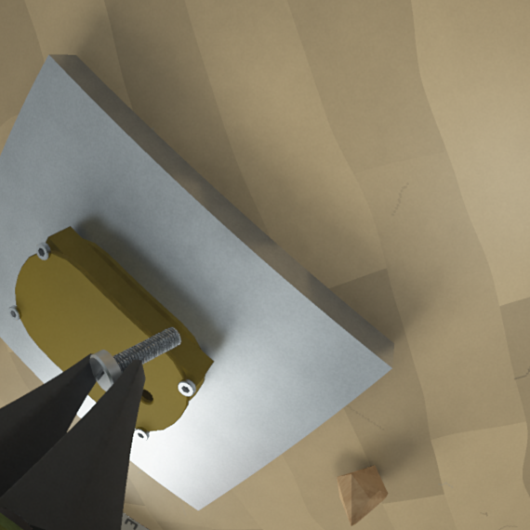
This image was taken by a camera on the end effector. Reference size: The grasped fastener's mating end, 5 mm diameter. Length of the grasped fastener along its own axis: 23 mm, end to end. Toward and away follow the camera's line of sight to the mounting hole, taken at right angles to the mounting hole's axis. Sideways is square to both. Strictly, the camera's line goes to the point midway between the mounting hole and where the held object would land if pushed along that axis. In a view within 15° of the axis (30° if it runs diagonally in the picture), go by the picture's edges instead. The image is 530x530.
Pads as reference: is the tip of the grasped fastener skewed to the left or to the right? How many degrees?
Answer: right, 31°

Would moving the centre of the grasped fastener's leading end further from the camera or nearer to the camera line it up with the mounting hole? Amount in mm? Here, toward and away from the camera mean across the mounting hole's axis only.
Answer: further, 43.8 mm

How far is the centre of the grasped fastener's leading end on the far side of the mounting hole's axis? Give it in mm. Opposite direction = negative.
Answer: -43.8

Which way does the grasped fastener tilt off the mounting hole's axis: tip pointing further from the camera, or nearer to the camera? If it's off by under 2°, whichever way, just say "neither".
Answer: nearer

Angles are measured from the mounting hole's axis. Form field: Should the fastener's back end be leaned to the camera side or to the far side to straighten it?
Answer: The back end should be leaned 16° to the camera side.

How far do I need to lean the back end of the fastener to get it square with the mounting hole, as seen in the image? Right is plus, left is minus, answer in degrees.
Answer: 18°

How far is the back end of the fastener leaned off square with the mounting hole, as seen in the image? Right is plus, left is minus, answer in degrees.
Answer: -18°

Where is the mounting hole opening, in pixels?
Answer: [145, 396]

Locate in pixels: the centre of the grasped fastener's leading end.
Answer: [174, 335]

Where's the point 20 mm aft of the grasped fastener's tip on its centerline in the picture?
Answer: [109, 369]

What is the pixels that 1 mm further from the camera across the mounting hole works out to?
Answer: 1.9

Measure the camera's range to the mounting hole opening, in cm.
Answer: 16.4 cm

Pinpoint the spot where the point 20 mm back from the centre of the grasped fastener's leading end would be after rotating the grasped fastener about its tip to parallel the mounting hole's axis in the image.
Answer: [135, 380]

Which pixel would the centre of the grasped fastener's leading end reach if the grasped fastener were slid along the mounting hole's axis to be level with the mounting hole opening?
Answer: [199, 308]
